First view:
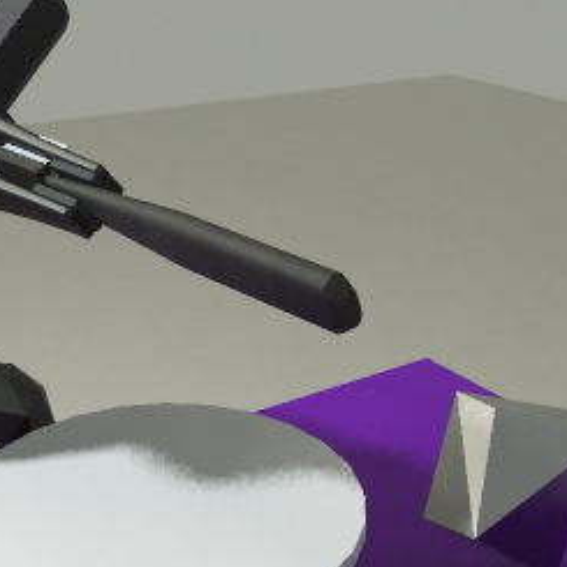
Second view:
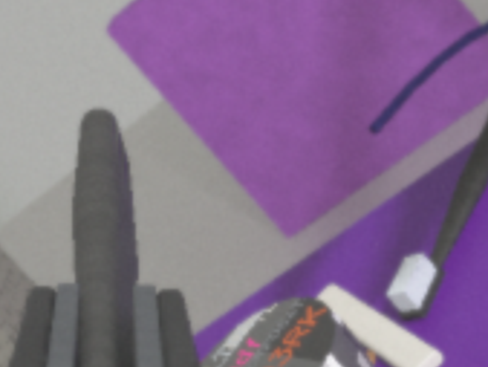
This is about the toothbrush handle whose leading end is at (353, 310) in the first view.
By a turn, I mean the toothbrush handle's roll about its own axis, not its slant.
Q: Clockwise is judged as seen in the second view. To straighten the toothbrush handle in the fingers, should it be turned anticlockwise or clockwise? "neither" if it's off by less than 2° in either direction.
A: Clockwise

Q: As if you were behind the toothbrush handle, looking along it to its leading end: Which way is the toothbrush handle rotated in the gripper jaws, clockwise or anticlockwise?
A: Anticlockwise
